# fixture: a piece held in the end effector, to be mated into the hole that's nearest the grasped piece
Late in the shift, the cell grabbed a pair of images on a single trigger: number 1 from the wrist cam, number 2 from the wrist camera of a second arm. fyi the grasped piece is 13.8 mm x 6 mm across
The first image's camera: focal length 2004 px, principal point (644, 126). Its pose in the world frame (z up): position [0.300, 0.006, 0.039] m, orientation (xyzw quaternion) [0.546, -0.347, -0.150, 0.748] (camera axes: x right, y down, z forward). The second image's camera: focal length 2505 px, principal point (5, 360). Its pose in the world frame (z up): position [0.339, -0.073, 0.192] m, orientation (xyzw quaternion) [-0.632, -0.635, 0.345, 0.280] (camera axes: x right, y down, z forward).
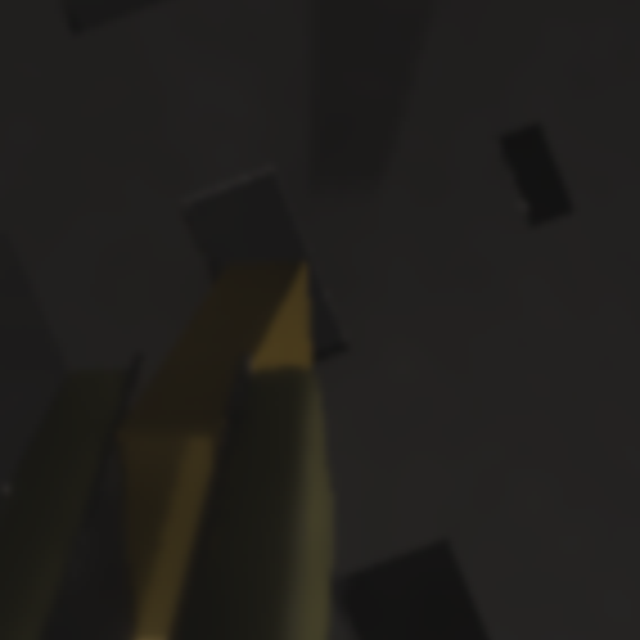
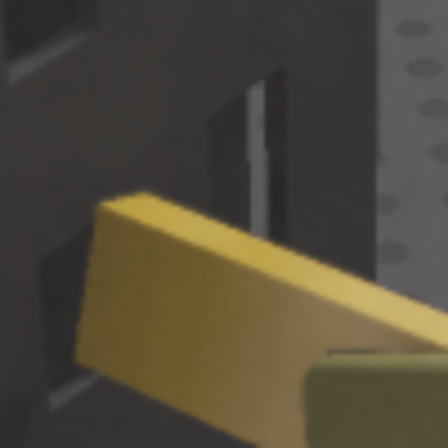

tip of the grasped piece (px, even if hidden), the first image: (272, 346)
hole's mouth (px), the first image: (265, 276)
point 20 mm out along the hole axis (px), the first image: (216, 346)
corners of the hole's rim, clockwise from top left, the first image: (182, 204), (272, 170), (347, 348), (258, 381)
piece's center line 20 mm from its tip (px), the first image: (226, 437)
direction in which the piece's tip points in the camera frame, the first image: [-0.02, -0.20, 0.98]
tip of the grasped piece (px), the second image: (106, 276)
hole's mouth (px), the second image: (77, 315)
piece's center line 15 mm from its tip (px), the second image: (246, 336)
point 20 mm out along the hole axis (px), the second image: (260, 406)
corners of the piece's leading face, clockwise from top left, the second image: (97, 206), (137, 197), (114, 342), (74, 353)
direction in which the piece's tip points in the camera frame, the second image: [-0.72, -0.34, 0.60]
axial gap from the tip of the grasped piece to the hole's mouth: 3 mm
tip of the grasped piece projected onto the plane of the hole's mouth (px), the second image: (80, 263)
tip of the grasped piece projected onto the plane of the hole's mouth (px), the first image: (278, 336)

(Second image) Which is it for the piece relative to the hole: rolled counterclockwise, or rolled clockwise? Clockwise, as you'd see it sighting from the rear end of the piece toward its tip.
clockwise

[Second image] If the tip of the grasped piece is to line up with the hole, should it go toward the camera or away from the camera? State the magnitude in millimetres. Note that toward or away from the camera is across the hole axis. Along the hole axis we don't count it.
3 mm away

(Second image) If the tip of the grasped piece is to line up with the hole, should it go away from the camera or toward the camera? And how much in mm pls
3 mm away

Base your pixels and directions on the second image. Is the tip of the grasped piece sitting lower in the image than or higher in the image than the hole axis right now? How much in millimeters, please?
4 mm higher

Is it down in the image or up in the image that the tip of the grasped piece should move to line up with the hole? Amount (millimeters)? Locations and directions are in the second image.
4 mm down

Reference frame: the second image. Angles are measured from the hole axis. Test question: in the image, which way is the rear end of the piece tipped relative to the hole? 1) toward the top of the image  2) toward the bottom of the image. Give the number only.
1
